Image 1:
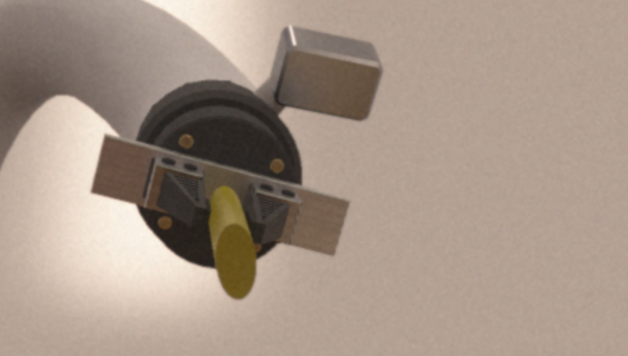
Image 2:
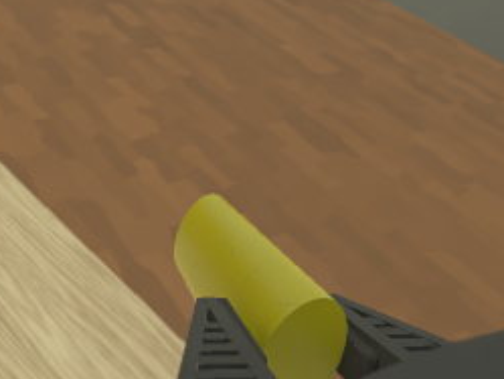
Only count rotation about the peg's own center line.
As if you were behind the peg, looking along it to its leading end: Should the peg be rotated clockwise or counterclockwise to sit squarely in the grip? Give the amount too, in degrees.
counterclockwise, 19°
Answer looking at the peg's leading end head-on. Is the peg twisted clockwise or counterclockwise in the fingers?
counterclockwise
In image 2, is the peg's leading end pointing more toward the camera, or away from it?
away
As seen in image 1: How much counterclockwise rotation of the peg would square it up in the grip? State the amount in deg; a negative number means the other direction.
-19
